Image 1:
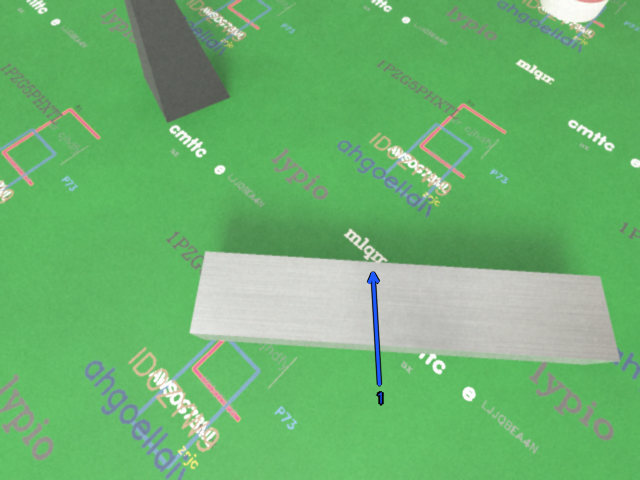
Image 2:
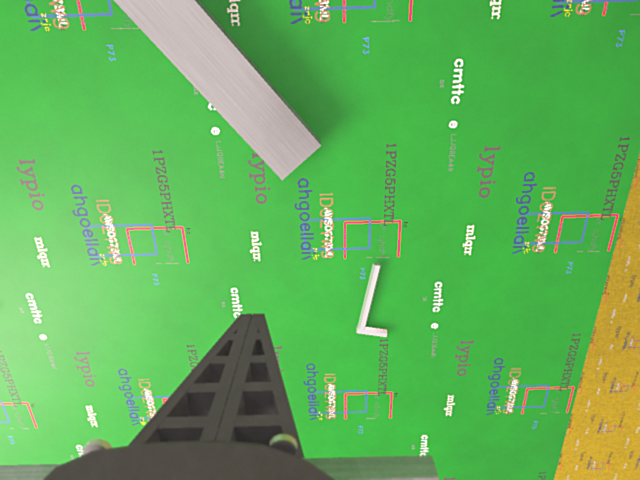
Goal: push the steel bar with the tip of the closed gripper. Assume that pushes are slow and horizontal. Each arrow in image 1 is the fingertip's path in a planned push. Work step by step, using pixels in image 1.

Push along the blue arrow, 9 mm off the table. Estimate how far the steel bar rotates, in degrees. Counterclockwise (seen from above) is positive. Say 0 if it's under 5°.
Center of mass: [397, 308]
Path: [379, 384] to [373, 273]
Looking along the push, its line passes 11 mm left of the center of mass.
Pushing on the left turns it clockwise.
Answer: -25
